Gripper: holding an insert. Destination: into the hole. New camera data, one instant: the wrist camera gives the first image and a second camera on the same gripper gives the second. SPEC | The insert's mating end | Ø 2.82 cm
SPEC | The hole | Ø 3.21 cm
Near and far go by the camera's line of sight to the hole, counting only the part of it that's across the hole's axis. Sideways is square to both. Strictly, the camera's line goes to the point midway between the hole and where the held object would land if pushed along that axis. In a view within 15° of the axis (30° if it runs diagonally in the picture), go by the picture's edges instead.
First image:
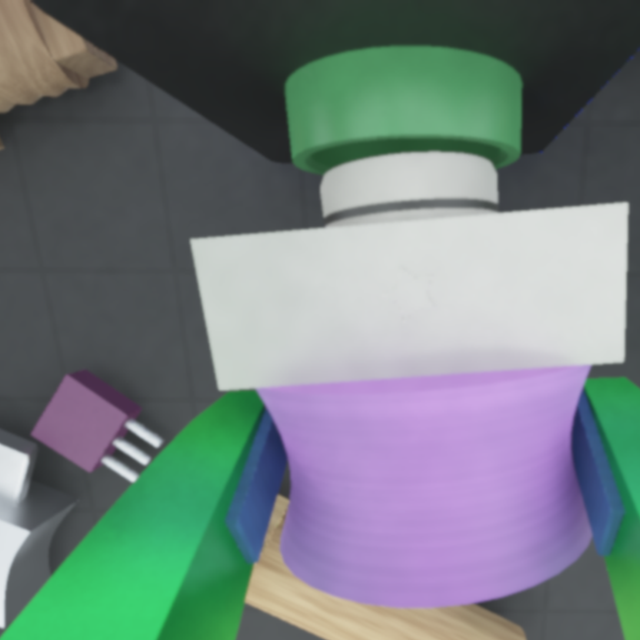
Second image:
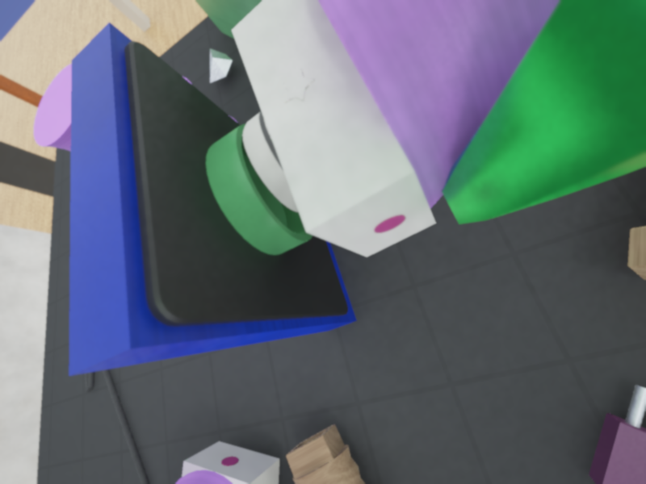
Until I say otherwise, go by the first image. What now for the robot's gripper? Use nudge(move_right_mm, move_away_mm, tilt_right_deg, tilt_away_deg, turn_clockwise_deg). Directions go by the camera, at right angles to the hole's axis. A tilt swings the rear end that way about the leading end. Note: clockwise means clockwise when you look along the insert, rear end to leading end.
nudge(-0.1, 5.7, -2, 2, 0)
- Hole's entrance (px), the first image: (407, 162)
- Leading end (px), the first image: (408, 174)
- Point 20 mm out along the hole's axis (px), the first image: (412, 284)
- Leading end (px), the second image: (277, 169)
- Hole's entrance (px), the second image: (280, 183)
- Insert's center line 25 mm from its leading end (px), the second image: (355, 116)
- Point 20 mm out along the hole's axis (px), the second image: (339, 149)
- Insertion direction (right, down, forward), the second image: [-0.86, 0.40, 0.31]
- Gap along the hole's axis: 2.8 mm
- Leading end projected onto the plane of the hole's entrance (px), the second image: (269, 174)
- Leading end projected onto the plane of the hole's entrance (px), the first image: (407, 155)
